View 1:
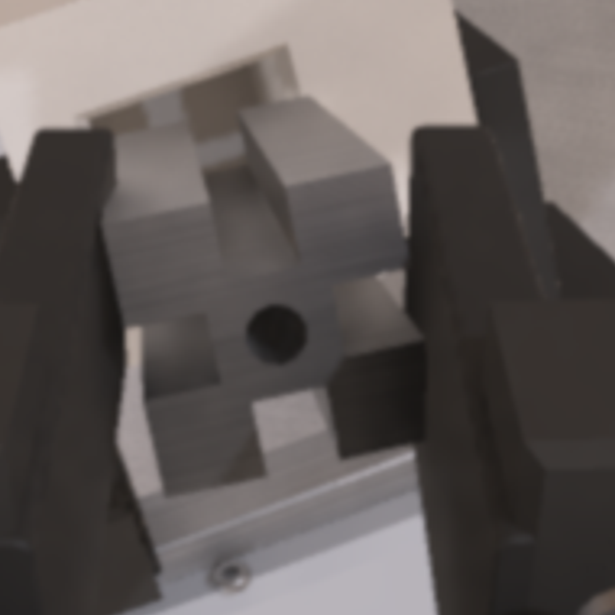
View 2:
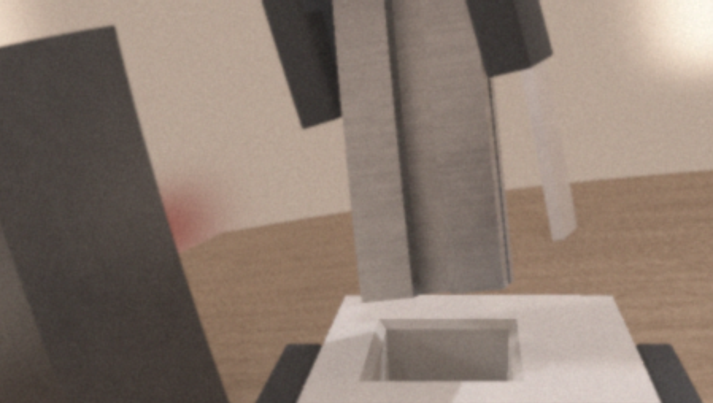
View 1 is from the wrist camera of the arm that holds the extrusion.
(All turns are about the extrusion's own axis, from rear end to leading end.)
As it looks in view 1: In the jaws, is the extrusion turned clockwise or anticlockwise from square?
anticlockwise
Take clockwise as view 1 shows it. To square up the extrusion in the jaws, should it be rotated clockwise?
yes
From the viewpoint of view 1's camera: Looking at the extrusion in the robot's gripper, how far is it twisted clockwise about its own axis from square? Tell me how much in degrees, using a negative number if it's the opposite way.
-11
